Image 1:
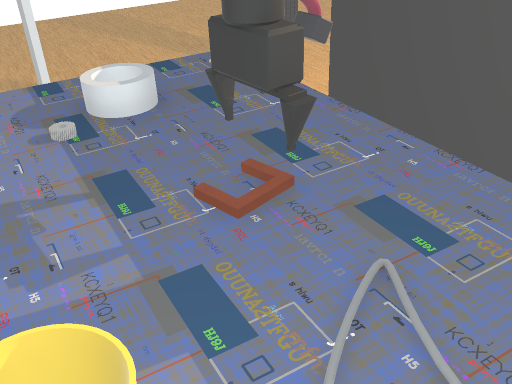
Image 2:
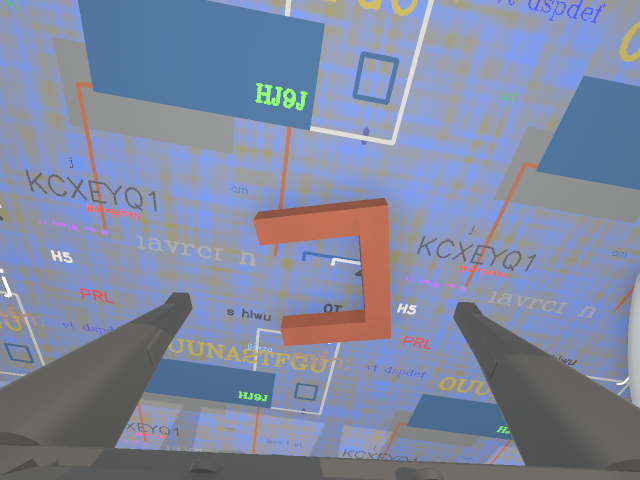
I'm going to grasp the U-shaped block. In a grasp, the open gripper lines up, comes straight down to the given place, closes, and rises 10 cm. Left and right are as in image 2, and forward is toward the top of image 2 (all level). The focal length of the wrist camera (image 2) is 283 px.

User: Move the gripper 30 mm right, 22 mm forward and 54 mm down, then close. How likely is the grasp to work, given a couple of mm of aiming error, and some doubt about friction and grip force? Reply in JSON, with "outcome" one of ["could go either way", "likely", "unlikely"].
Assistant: {"outcome": "unlikely"}

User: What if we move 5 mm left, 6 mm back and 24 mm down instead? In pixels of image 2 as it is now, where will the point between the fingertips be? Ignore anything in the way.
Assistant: (311, 280)

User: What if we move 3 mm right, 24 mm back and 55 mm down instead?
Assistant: (329, 275)

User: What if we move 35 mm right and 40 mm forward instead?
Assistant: (438, 202)
